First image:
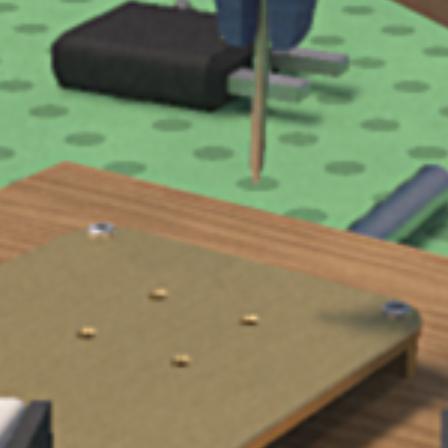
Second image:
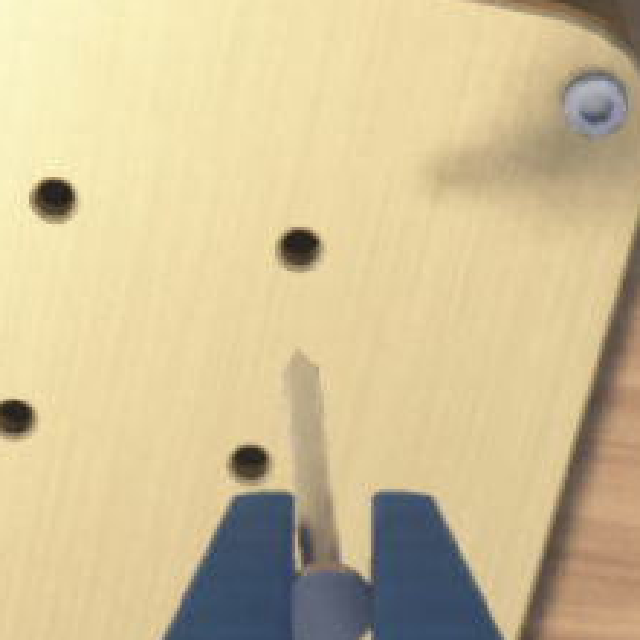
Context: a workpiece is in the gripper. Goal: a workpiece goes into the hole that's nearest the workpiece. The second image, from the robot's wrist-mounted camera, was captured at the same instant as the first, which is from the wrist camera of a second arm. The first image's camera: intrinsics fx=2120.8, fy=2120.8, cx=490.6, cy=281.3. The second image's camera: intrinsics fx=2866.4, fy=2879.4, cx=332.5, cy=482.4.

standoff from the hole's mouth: 21.5 mm
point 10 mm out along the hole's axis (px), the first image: (248, 261)

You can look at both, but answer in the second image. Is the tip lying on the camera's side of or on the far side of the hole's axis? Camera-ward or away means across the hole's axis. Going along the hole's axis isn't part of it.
camera's side

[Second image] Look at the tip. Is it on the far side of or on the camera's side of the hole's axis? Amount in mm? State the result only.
camera's side, 2.5 mm

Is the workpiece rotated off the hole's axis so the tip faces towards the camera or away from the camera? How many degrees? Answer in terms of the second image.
away, 1°
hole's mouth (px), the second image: (300, 249)
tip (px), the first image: (255, 185)
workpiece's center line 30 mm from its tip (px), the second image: (324, 586)
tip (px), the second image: (298, 351)
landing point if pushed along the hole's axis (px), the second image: (301, 216)

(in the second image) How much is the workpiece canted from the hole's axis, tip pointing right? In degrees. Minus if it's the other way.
-3
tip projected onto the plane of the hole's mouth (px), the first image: (256, 314)
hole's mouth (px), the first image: (248, 321)
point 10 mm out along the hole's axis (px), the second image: (298, 310)
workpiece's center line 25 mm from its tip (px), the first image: (264, 26)

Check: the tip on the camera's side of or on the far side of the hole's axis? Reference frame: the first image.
far side

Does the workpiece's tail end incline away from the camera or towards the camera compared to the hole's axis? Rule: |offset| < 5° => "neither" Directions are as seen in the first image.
neither

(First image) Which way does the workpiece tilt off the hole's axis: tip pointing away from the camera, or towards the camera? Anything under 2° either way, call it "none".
none
